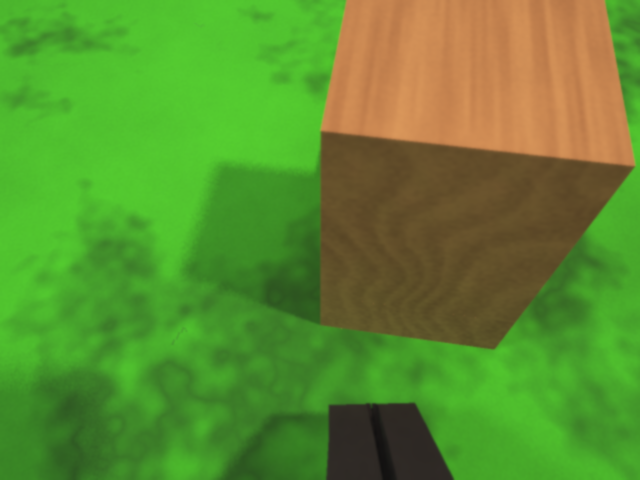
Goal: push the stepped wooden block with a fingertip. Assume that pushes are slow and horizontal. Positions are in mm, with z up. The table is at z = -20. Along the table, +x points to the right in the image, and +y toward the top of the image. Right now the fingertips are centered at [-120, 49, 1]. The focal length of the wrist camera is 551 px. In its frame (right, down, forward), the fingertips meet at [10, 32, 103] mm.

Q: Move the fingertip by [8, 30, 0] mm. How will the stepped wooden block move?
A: It slides along with almost no turn.

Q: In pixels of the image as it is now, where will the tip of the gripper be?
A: [402, 271]

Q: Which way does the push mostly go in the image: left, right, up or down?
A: up

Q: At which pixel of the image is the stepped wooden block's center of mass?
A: [431, 157]

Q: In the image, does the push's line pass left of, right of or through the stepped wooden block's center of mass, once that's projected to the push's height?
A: Through it

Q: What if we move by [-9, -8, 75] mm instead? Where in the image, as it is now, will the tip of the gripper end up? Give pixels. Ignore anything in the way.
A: [325, 230]
